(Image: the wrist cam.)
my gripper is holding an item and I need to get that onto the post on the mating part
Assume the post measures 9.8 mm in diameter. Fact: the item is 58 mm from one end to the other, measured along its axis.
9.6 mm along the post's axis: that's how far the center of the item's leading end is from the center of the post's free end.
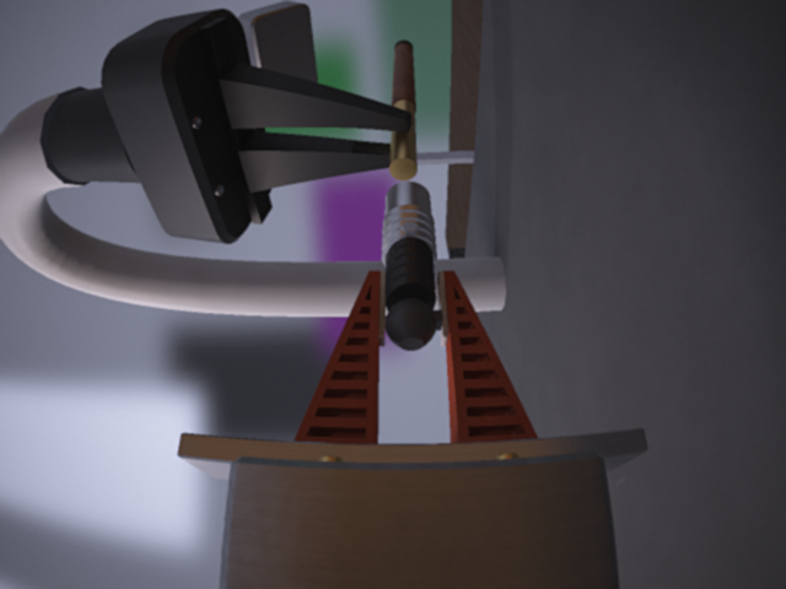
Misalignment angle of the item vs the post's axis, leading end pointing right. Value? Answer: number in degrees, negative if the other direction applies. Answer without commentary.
-1
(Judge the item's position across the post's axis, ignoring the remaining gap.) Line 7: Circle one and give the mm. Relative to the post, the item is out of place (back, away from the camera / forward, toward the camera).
Back, away from the camera, 5.5 mm
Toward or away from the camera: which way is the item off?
Away from the camera
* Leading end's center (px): (408, 198)
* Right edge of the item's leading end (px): (430, 198)
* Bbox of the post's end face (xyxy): [389, 158, 417, 180]
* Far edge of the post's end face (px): (403, 180)
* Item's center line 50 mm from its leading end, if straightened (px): (408, 317)
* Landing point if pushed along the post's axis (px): (407, 182)
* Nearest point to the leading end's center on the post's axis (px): (403, 185)
